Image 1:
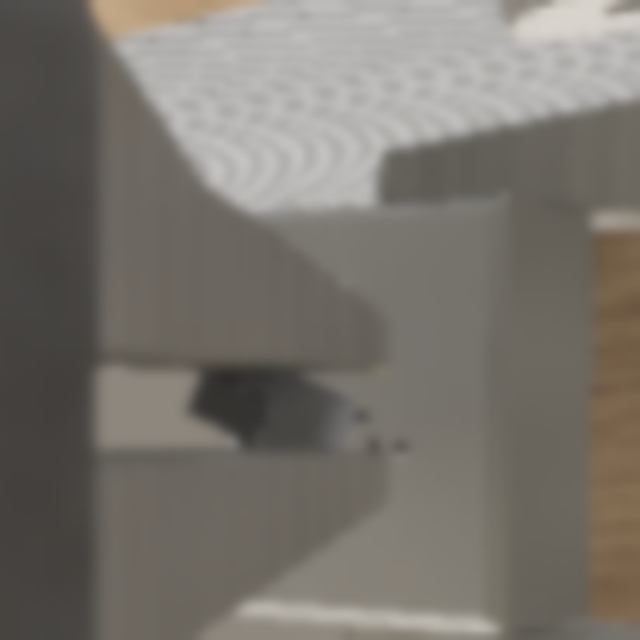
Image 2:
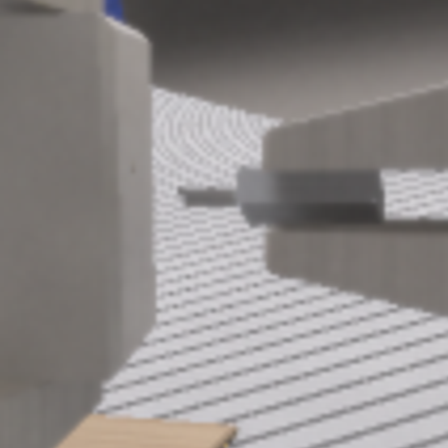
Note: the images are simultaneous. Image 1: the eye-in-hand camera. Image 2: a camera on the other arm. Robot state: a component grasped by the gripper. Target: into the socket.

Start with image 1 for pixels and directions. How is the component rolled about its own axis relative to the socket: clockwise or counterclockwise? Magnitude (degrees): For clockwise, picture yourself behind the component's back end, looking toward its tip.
Can't tell exactly from this view: probably between 47° clockwise and 6° clockwise. A closer look or another angle would help.
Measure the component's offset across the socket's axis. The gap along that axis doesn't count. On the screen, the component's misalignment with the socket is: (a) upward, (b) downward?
(a) upward
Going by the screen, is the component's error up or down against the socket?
The error is up on the screen.
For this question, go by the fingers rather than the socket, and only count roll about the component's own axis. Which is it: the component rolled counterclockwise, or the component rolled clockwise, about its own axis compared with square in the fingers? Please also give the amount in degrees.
Hard to tell from this view: somewhere between 43° clockwise and 2° clockwise. A closer look or another angle would help.
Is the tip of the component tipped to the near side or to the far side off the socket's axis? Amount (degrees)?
Far side, 9°
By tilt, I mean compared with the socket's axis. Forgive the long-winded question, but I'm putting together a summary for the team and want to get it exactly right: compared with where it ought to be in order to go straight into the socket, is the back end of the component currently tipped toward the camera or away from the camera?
Toward
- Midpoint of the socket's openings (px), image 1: (386, 447)
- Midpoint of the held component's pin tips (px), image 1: (351, 409)
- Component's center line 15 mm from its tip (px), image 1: (260, 407)
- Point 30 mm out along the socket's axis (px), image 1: (136, 457)
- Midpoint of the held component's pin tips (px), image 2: (181, 197)
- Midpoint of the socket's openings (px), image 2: (133, 166)
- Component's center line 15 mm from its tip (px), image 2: (334, 197)
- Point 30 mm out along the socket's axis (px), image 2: (444, 161)
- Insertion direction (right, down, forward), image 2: [-0.99, 0.01, 0.10]
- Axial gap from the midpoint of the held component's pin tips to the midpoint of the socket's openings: 5 mm
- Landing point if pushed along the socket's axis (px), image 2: (134, 197)
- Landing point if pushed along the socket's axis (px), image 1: (384, 409)
